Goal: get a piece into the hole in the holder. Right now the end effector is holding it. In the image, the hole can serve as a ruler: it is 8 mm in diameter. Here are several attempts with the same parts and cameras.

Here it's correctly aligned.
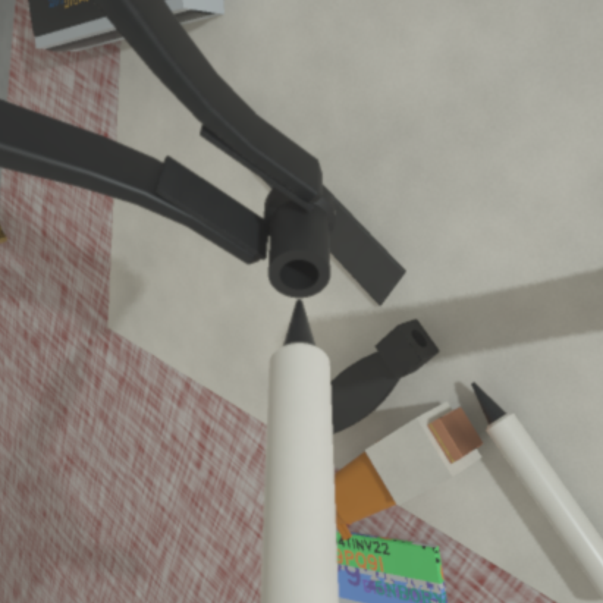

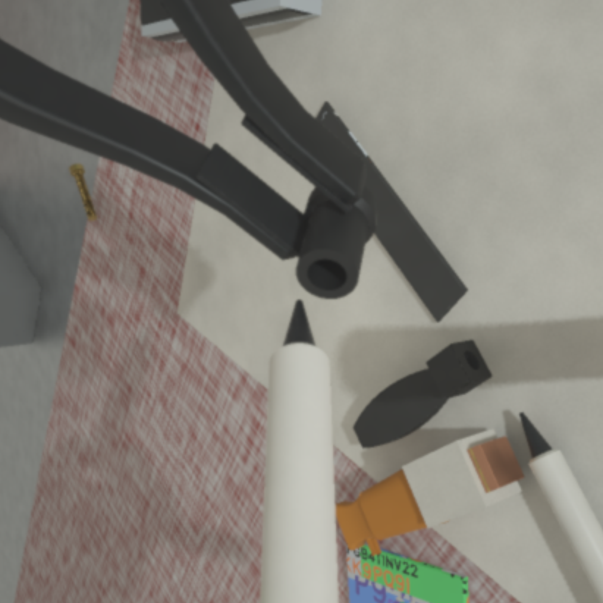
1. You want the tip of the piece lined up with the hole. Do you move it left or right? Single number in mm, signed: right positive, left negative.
4

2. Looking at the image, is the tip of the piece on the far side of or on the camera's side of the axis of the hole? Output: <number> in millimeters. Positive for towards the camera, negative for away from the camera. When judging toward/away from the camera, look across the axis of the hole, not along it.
-2
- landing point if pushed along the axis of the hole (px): (305, 279)

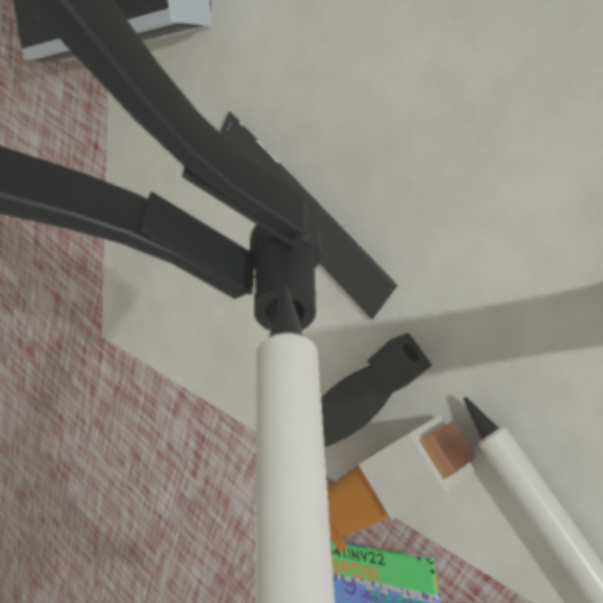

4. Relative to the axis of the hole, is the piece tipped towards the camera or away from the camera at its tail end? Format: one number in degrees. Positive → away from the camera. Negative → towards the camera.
2.0

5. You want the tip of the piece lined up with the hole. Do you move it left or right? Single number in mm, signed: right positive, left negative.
0

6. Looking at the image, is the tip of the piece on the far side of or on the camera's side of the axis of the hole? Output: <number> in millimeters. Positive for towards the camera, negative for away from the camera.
9
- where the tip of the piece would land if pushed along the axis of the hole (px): (284, 280)

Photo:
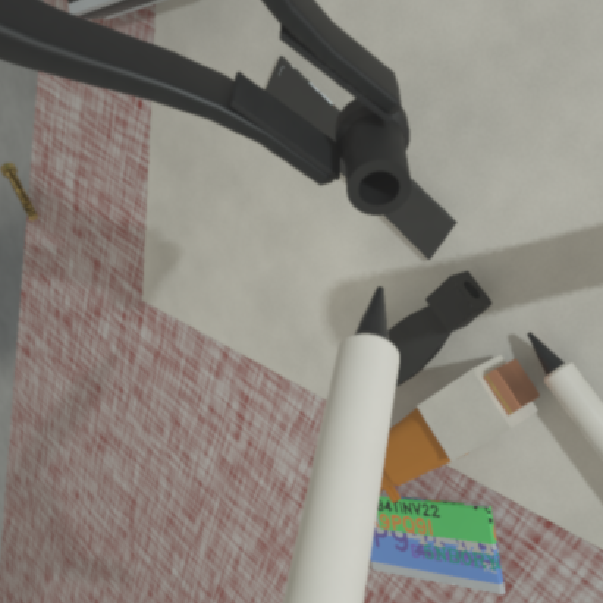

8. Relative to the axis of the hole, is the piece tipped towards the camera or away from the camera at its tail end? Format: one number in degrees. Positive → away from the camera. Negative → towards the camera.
1.9

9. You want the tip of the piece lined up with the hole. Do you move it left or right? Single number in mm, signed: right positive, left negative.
2

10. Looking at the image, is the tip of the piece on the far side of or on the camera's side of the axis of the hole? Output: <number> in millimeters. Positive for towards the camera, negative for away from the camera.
-9
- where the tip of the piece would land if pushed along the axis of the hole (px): (373, 228)

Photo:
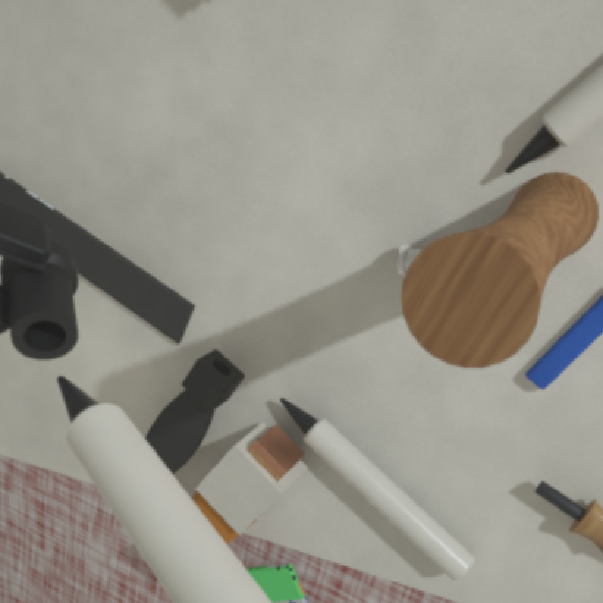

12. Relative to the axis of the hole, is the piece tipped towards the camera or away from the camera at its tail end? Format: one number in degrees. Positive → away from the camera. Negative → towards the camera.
-6.4

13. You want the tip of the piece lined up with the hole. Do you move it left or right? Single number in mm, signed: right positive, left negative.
-2

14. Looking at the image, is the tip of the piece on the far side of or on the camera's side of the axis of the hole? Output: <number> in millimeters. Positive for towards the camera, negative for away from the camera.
-1
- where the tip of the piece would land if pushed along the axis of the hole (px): (56, 339)

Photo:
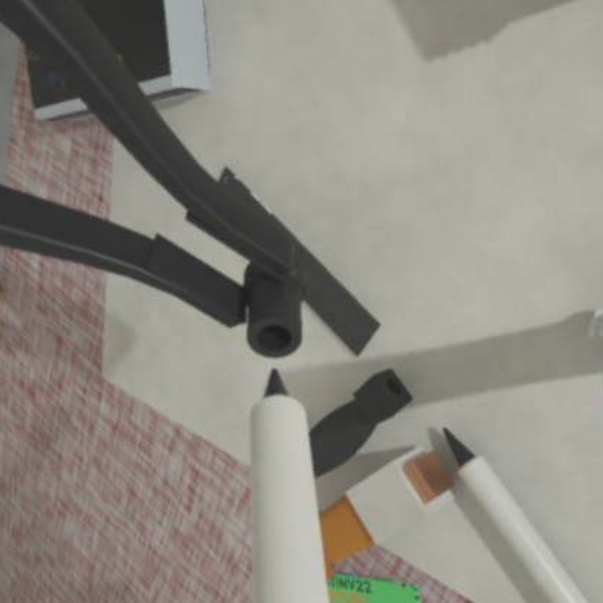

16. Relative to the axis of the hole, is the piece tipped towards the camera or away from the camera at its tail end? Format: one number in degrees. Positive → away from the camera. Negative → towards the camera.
-11.0

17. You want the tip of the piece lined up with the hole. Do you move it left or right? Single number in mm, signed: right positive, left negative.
0

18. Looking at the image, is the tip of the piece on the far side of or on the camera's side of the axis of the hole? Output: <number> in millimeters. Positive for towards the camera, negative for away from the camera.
4
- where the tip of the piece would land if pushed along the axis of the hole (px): (274, 326)

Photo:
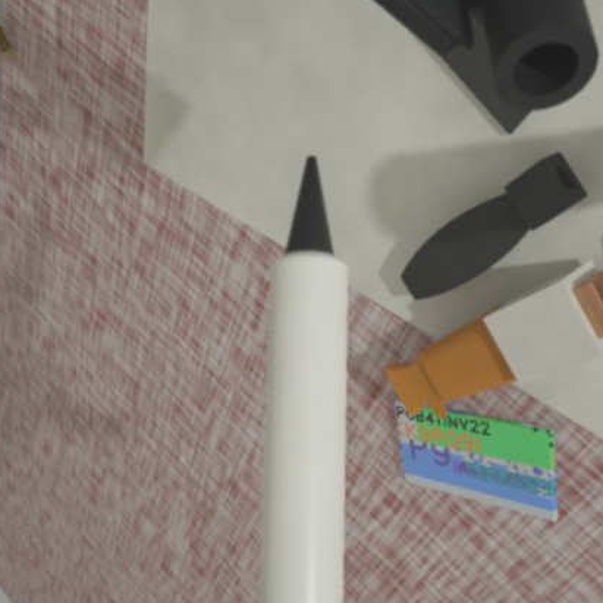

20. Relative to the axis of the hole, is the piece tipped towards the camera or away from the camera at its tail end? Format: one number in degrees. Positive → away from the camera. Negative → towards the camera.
20.1

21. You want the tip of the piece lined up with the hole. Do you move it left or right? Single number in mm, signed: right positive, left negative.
32

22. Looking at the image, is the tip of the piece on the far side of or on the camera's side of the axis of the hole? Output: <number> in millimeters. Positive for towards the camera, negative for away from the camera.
-8
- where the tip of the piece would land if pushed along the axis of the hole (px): (311, 155)
